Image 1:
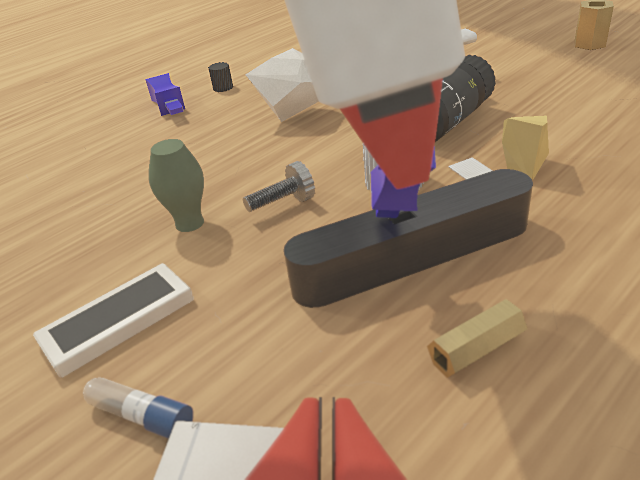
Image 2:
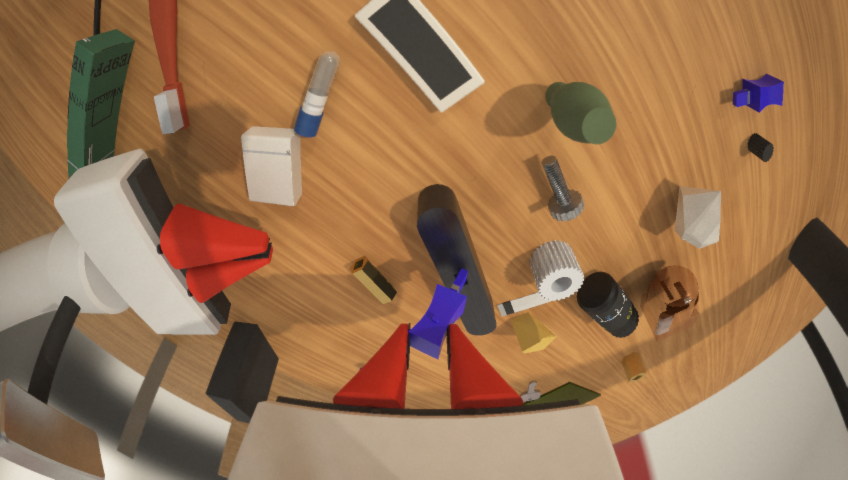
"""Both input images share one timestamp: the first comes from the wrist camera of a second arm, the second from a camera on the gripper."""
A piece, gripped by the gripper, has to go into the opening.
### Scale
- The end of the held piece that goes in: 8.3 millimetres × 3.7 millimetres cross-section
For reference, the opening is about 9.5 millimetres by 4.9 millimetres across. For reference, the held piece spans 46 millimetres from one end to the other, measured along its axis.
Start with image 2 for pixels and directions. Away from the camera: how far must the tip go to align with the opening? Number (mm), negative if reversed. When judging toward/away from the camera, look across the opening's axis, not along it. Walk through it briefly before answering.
Image 2: tip at (464, 273), opening at (461, 279)
Image 1: tip at (386, 213), opening at (402, 216)
Let g be the gap along the axis, d the offset away from image 2's camera, and s the offset to the right in image 2
s ≈ 1.9 mm
In image 2 it looks -3.0 mm out along the axis: 0.73 g + 0.69 d - 0.01 s = -3.0
In image 1 it looks -6.3 mm across the axis (right is positive): 0.96 d - 0.28 s = -6.3
Solving: g = 1.6 mm, d = -6.0 mm
Answer: 6.0
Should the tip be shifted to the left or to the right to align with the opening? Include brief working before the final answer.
Tip at (464, 273), opening at (461, 279)
Gap along the axis ≈ 1.5 mm
Pushed straight in, it lands at (464, 271)
Its miss has a component of 3.5 px to the right
Scale that way ≈ 1.86 px/mm
Offset = 3.5 / 1.86 = 1.9 mm
Answer: left
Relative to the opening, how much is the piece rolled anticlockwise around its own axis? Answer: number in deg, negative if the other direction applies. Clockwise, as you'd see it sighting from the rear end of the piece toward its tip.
-23
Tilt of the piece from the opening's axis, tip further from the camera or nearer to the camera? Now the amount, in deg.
nearer, 4°
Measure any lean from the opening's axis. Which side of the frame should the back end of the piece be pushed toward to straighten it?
Right
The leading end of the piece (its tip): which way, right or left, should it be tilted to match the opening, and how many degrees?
Left, 28°
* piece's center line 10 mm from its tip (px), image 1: (390, 201)
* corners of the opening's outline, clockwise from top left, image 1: (388, 217), (410, 210), (416, 216), (394, 223)
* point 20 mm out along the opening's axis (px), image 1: (401, 172)
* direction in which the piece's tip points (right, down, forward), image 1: [-0.05, 0.42, 0.90]
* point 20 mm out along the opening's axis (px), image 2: (464, 308)
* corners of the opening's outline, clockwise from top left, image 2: (454, 275), (463, 272), (468, 284), (459, 286)
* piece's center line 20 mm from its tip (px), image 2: (448, 302)
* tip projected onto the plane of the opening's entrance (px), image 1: (386, 217)
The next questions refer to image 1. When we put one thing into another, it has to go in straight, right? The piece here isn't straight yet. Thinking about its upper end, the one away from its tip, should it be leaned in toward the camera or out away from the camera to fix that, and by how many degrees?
Out away from the camera, 26 degrees.
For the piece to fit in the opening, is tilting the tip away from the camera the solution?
No
